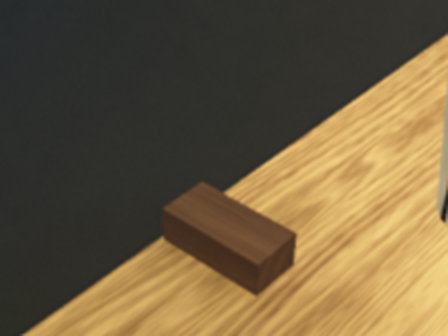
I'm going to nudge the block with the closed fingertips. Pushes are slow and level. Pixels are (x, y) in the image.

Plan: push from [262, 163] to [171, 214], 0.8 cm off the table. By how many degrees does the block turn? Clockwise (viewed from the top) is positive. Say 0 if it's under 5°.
-38
